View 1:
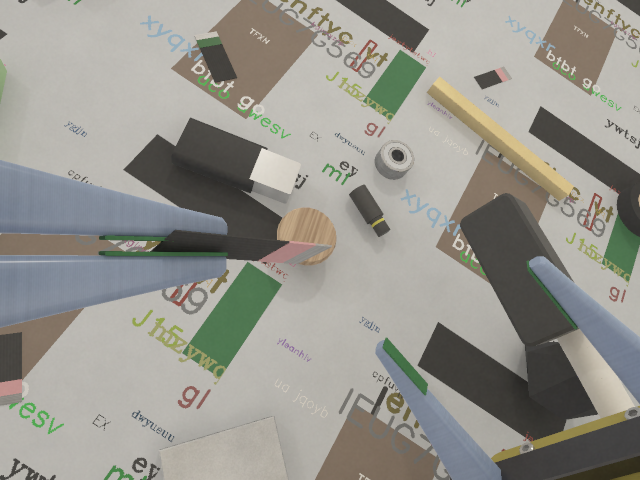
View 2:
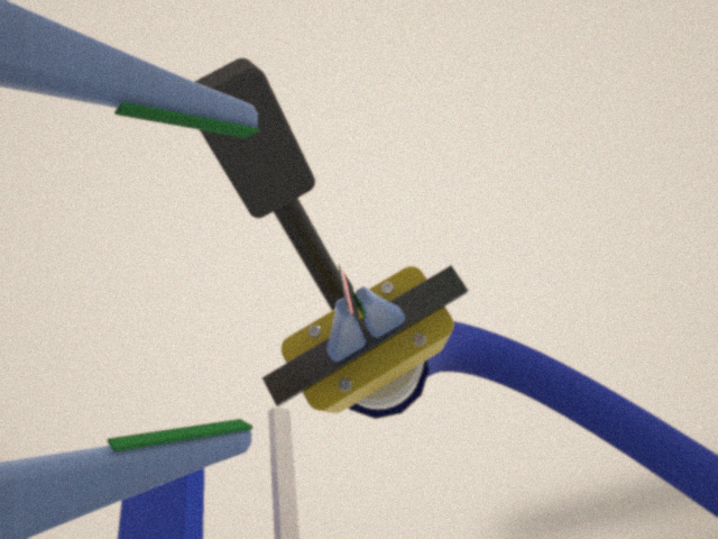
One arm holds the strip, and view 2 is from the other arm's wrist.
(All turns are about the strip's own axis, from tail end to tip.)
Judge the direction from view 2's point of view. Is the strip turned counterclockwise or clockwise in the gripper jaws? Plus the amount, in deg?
Clockwise, 19°
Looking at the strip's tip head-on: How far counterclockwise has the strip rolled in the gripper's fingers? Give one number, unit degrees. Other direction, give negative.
-19
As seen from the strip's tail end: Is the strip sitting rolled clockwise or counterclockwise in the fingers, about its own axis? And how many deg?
Counterclockwise, 19°
